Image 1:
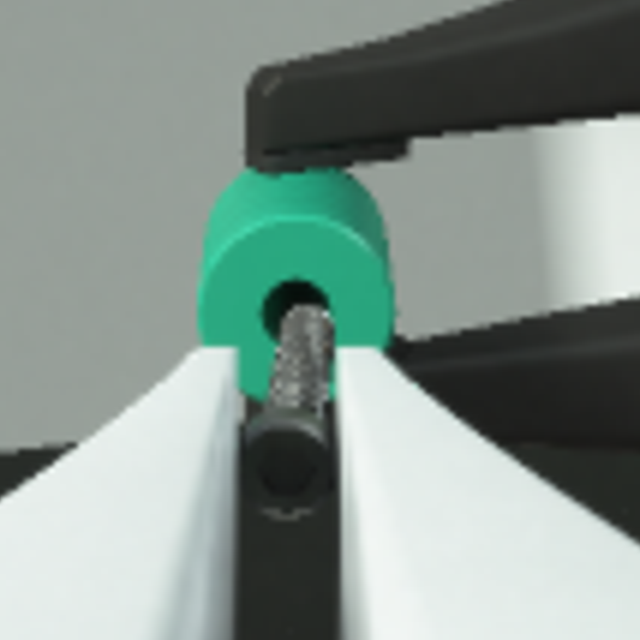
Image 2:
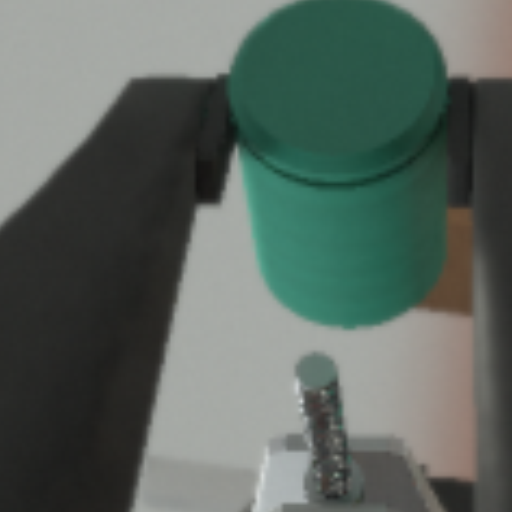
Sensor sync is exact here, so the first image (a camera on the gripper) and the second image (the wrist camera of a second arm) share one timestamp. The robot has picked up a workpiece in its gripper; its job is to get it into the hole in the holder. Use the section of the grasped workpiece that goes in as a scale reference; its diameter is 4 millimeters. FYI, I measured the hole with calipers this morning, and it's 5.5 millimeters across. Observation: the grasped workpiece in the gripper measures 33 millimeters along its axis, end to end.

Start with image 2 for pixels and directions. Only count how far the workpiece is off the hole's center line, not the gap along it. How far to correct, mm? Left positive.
-4.2 mm
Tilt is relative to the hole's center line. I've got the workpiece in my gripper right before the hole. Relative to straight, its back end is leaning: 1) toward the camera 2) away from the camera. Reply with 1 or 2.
2
